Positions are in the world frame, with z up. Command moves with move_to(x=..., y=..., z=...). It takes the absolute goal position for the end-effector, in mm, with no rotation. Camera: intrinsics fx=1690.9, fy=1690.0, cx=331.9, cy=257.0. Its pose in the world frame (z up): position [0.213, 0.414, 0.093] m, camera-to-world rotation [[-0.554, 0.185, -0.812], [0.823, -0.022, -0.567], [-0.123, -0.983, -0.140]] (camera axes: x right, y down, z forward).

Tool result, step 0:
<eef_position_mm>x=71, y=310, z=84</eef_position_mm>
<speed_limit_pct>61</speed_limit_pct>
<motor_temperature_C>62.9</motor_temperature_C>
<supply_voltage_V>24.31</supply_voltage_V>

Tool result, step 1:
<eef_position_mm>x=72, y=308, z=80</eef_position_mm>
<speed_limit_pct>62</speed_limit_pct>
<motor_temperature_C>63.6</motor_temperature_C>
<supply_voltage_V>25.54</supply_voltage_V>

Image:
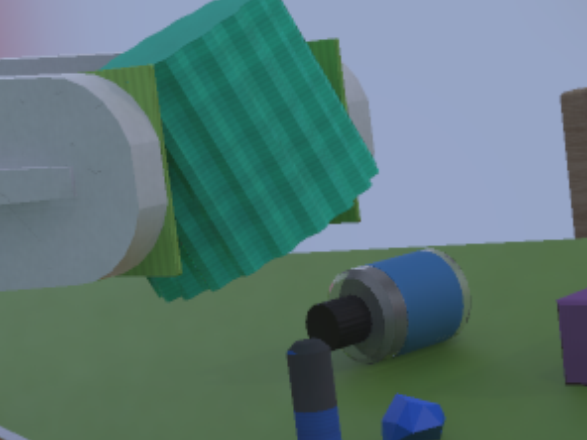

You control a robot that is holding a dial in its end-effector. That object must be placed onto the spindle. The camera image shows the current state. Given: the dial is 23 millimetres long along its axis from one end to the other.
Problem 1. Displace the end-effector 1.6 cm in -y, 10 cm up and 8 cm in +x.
move_to(x=152, y=292, z=180)

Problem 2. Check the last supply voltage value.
25.54 V
